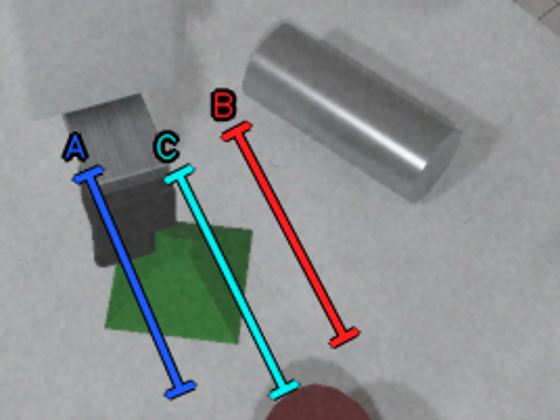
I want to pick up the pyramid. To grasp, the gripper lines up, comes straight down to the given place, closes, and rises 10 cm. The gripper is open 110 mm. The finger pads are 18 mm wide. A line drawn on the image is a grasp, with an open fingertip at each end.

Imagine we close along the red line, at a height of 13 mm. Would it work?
No
